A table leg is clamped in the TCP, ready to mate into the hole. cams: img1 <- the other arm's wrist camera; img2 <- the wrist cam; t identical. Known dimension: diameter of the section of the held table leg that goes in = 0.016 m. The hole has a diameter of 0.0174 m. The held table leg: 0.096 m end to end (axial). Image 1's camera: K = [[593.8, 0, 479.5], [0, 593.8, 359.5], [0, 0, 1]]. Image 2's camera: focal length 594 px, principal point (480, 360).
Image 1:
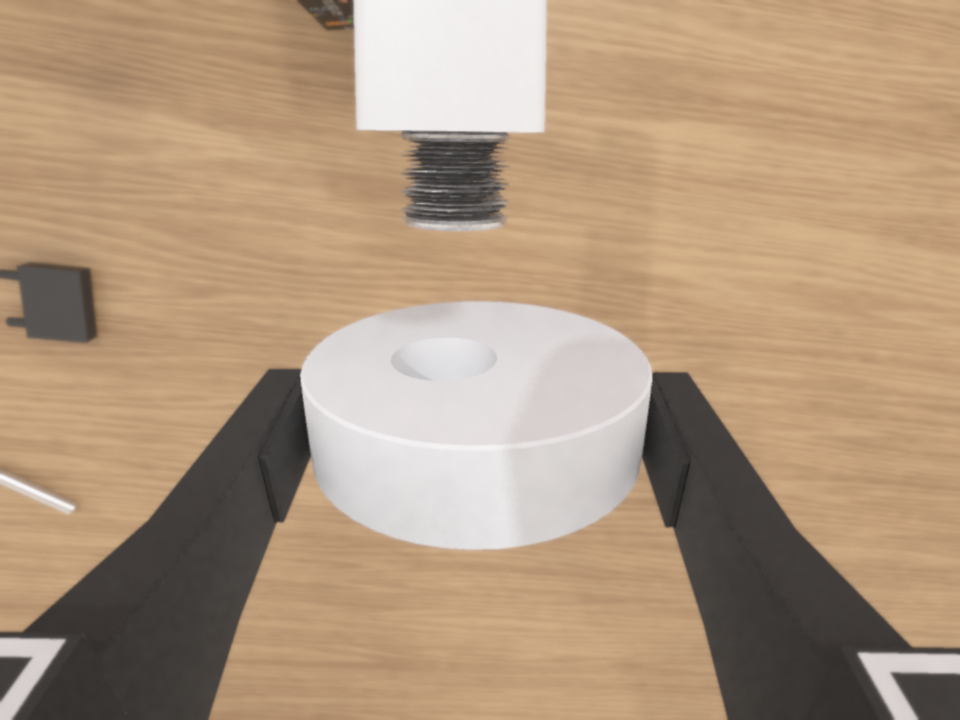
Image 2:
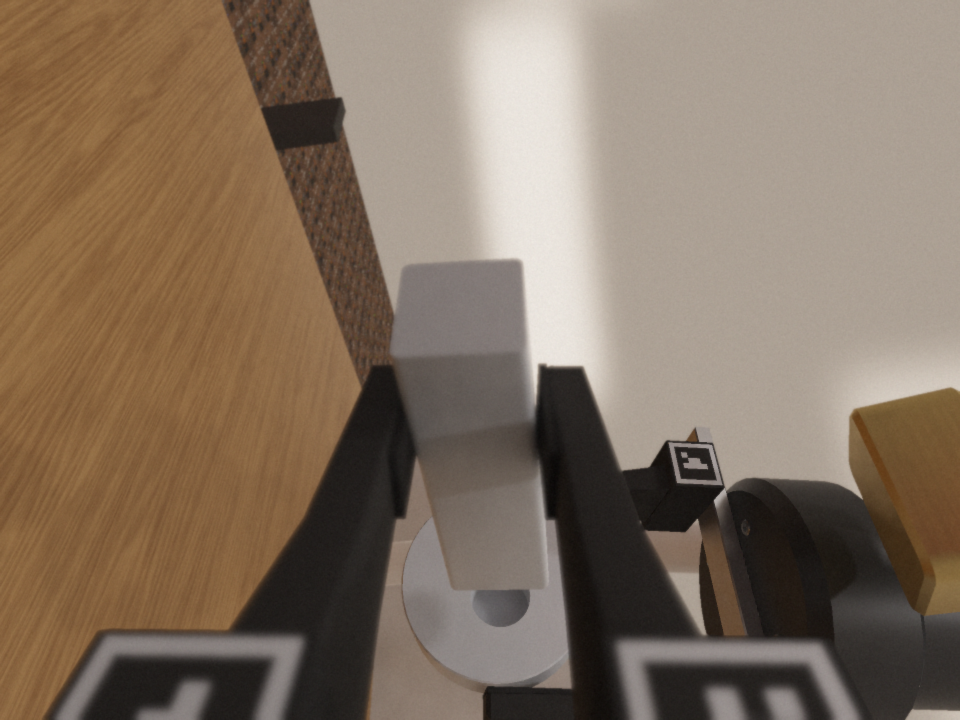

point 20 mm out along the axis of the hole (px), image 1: (440, 236)
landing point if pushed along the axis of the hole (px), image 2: (501, 587)
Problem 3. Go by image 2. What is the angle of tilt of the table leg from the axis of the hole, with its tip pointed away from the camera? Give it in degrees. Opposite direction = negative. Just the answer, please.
-1
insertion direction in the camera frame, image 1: [0.00, 0.91, 0.41]
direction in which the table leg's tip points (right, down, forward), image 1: [-0.01, 0.94, 0.35]
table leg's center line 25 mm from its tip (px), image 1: (455, 33)
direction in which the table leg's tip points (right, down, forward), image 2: [0.09, 0.63, 0.77]
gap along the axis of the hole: 22.0 mm
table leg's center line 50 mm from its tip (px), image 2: (486, 467)
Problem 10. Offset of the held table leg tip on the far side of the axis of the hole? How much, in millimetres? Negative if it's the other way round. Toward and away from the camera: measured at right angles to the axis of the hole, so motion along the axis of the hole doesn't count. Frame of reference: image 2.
2.2
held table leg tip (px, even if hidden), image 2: (502, 560)
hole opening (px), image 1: (444, 357)
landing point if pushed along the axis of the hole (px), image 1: (457, 359)
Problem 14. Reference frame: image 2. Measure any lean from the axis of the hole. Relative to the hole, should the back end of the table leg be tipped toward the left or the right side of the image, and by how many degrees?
Toward the right side, 4 degrees
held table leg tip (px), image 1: (455, 223)
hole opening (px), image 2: (500, 595)
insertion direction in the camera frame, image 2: [0.03, 0.62, 0.78]
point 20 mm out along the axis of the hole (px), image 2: (500, 571)
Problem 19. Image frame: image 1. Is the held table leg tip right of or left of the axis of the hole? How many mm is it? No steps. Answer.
right, 2.2 mm
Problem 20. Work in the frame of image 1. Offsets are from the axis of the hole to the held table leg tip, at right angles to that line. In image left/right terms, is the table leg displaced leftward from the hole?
No
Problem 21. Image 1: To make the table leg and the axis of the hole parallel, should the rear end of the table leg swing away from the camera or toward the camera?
toward
